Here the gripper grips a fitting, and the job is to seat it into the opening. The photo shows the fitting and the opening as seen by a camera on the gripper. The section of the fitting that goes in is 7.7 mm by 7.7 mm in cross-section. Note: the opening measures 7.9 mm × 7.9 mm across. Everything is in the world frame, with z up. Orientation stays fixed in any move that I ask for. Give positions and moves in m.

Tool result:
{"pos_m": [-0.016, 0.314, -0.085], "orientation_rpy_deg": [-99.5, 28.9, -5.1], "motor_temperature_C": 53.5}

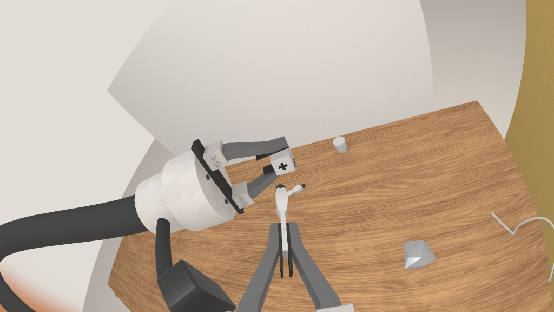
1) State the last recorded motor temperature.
53.5 C
